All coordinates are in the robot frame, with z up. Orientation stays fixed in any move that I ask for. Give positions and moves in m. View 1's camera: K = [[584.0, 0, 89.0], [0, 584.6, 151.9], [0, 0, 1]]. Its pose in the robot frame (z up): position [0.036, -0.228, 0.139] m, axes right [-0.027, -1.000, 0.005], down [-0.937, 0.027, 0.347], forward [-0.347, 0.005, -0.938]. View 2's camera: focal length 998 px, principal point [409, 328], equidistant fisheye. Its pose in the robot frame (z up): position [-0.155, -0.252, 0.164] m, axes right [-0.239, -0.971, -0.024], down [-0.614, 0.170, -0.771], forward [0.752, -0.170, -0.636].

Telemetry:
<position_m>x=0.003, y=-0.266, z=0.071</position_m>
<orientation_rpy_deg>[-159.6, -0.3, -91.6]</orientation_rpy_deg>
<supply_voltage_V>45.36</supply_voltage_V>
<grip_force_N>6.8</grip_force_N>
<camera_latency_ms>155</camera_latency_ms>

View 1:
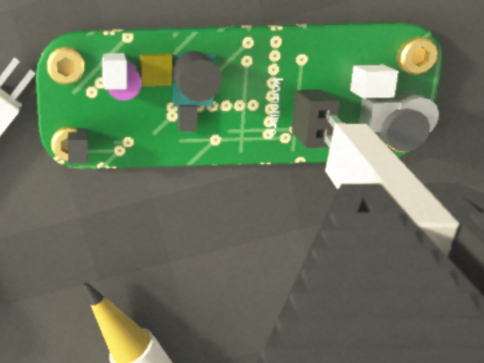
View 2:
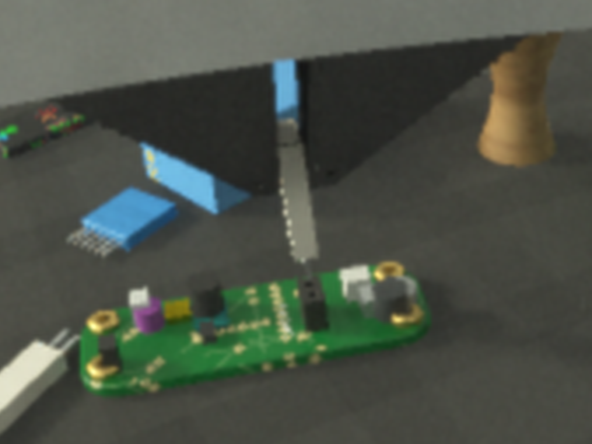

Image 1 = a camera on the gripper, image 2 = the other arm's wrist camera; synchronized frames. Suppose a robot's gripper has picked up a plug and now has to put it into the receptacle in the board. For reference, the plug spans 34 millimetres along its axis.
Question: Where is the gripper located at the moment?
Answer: x=0.003, y=-0.266, z=0.071
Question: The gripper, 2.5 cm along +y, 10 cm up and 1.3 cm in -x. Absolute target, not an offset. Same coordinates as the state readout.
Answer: x=-0.010, y=-0.241, z=0.171
